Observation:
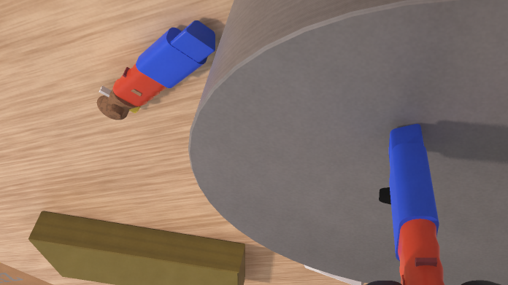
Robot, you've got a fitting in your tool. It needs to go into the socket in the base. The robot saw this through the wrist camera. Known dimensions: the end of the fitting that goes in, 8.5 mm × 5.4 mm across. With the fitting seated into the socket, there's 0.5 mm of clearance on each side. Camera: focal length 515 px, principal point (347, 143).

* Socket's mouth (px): (393, 196)
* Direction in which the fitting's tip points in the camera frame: [0.00, -0.67, 0.74]
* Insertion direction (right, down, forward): [0.10, -0.83, 0.56]
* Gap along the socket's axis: 1.3 mm
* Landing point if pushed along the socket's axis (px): (404, 134)
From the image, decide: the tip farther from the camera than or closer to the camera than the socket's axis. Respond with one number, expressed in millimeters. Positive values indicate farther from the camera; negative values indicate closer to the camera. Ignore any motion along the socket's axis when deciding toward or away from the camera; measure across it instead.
-23.8
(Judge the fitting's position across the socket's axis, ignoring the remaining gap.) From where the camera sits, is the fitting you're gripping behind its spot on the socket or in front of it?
In front
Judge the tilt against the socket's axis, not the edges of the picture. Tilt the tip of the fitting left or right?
Right
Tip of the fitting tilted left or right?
Left
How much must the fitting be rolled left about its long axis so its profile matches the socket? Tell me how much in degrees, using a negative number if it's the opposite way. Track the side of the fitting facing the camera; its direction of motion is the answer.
1
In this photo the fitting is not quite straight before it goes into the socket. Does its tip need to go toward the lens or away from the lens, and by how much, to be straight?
Toward the lens, 14°
